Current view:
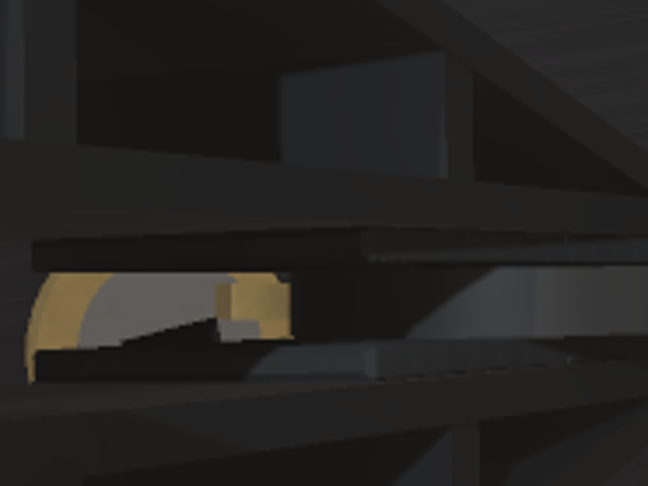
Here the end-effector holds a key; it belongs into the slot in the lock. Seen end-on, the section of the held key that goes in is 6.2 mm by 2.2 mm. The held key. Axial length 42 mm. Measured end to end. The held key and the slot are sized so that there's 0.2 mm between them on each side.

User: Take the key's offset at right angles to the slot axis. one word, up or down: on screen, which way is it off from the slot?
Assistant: up
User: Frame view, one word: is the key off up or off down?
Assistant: up
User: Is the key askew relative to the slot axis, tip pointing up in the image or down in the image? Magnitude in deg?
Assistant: Up, 0.6°
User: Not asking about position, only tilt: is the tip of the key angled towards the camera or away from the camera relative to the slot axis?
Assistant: Away
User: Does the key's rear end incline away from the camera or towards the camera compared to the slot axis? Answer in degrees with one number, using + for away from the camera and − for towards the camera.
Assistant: -2.7
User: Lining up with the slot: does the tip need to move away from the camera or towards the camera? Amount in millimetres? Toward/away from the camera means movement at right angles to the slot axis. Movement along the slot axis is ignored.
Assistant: Towards, 2 mm
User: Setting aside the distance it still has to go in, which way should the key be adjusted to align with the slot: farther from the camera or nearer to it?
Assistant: Nearer
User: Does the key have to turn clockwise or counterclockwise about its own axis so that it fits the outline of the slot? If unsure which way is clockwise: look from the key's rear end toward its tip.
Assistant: Counterclockwise
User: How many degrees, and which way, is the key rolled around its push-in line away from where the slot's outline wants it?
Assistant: 11.8° clockwise.
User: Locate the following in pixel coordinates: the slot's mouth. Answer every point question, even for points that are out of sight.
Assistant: [173, 348]
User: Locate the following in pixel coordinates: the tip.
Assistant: [229, 300]
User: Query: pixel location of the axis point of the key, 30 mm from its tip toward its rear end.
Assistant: [509, 300]
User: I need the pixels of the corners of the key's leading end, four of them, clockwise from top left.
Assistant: [214, 283], [242, 283], [243, 317], [215, 318]
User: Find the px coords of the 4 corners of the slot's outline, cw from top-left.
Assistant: [119, 341], [216, 316], [224, 355], [128, 381]
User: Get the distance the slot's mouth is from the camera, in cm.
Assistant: 12.5 cm
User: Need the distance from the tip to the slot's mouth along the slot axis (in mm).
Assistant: 4 mm
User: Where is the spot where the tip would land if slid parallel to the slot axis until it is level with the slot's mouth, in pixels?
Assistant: [197, 301]
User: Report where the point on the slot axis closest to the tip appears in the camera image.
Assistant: [204, 348]
